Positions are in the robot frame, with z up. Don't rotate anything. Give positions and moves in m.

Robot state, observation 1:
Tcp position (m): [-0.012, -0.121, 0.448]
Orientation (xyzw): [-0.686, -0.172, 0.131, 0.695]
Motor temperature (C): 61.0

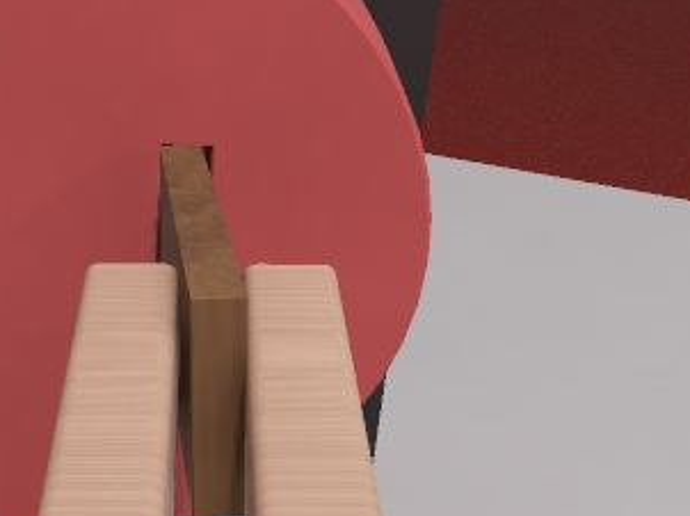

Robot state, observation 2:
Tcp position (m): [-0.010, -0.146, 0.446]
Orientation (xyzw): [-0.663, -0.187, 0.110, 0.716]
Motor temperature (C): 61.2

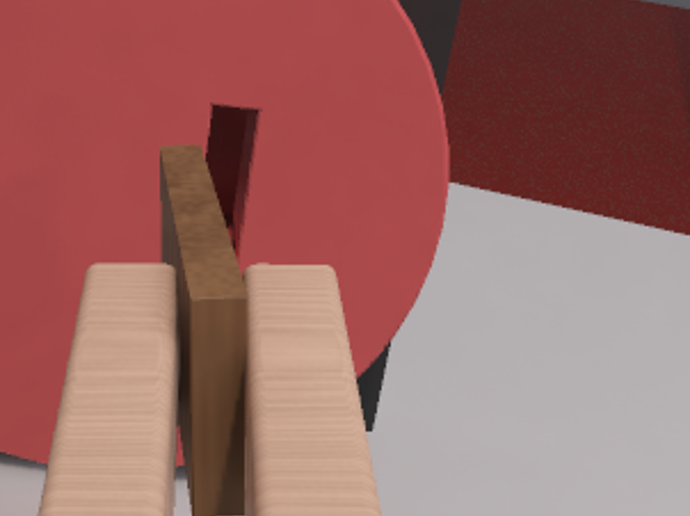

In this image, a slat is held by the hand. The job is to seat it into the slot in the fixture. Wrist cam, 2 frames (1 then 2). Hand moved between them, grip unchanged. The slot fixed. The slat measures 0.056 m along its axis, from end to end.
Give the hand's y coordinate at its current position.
-0.146 m
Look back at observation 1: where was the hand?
[-0.012, -0.121, 0.448]
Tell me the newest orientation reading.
[-0.663, -0.187, 0.110, 0.716]
